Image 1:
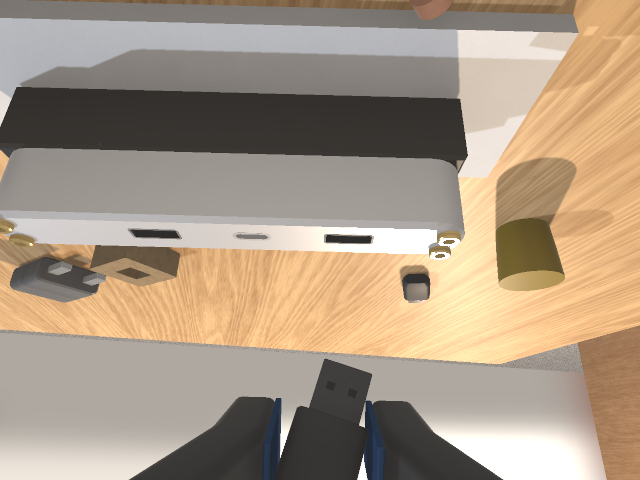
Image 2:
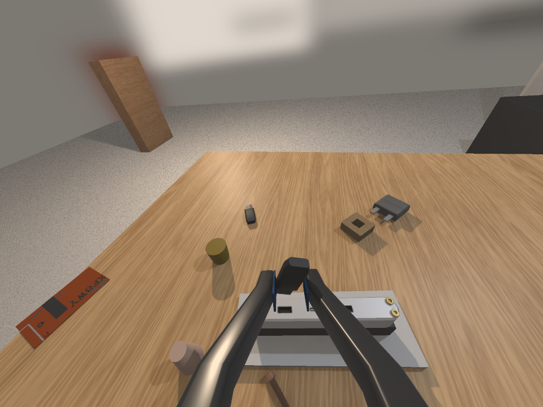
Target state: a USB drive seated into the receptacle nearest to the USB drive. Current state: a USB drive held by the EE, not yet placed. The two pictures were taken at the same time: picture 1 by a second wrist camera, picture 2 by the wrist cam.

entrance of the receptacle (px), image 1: (348, 239)
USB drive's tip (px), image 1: (347, 367)
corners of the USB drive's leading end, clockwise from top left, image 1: (324, 357), (372, 373), (370, 376), (324, 361)
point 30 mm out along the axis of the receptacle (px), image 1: (348, 351)
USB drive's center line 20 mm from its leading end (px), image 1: (322, 454)
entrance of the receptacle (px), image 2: (284, 309)
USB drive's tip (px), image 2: (282, 291)
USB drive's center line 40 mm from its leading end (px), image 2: (297, 265)
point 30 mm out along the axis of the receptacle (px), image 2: (282, 295)
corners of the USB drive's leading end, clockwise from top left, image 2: (275, 287), (290, 289), (290, 295), (275, 293)
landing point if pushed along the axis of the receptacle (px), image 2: (284, 307)
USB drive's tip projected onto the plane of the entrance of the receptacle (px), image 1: (347, 241)
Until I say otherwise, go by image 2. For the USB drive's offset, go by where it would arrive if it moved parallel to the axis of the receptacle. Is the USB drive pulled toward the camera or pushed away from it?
pushed
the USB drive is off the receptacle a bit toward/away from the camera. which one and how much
away, 1 mm
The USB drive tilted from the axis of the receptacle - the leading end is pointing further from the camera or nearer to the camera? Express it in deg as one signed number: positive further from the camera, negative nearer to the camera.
+3
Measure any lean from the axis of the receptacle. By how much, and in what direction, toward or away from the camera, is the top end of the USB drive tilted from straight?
3° toward the camera
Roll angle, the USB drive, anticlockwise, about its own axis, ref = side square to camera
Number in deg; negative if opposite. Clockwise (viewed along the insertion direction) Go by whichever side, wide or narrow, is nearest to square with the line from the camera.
+31
